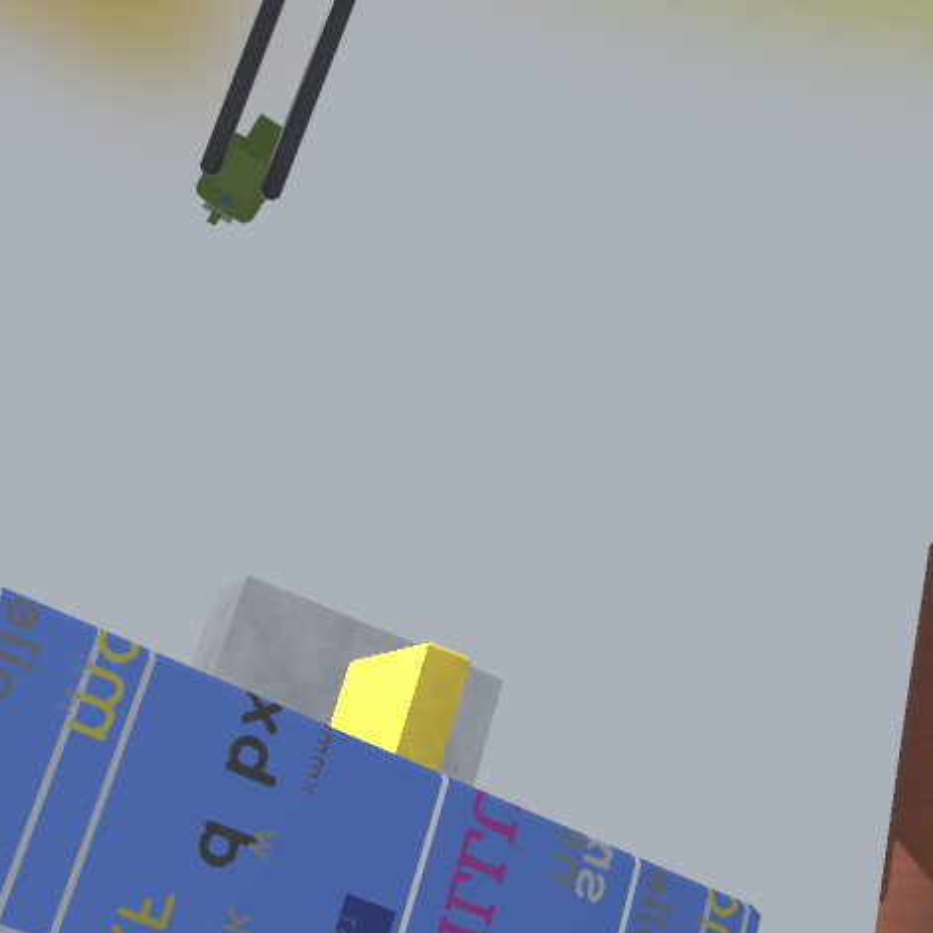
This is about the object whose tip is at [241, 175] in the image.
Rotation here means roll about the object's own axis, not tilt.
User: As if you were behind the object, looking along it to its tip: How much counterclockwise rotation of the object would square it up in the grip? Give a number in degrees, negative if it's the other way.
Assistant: -10.8
